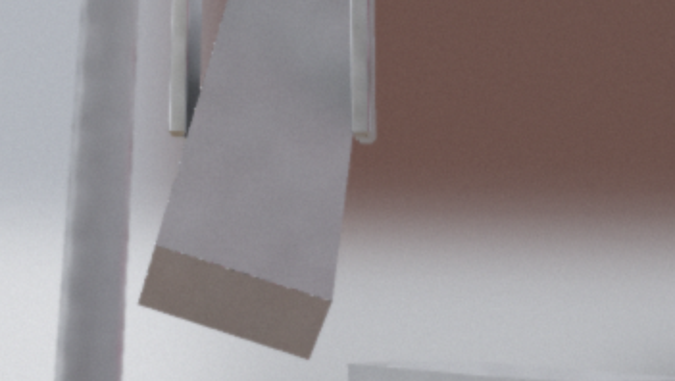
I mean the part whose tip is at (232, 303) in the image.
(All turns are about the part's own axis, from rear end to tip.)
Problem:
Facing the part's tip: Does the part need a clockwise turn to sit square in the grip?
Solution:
no
